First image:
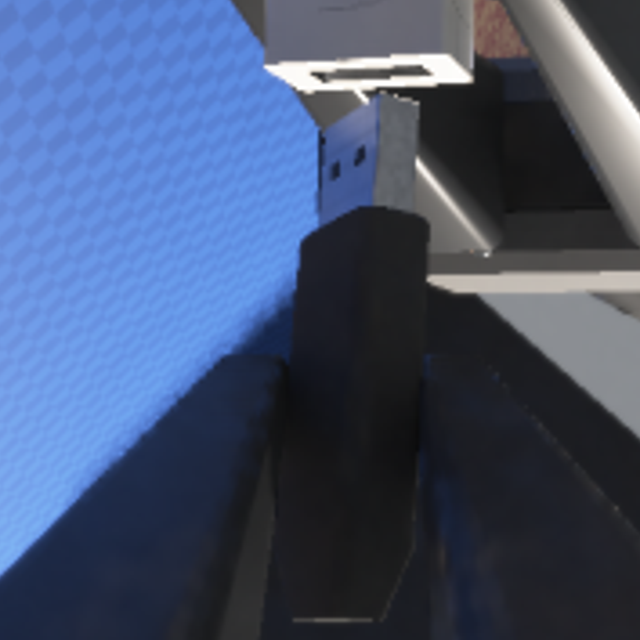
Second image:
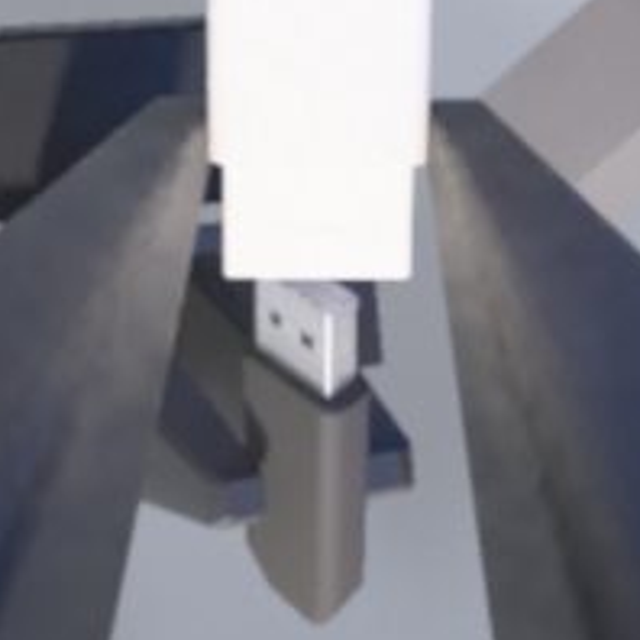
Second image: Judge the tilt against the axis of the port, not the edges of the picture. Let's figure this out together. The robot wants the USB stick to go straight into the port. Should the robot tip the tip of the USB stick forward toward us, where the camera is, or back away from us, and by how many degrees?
Back away from us, 10 degrees.

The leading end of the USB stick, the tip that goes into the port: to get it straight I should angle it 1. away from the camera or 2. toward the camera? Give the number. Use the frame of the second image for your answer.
1

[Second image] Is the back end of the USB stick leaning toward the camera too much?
No

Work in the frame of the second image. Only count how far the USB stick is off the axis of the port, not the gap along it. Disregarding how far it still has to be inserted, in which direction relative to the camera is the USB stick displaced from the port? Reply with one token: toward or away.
away

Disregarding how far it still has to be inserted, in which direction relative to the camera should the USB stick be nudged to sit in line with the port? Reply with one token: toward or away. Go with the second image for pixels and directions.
toward

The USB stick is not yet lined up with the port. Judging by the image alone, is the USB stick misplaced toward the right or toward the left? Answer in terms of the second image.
Toward the left

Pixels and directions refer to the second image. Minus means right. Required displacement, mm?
-1 mm

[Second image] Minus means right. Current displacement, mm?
1 mm
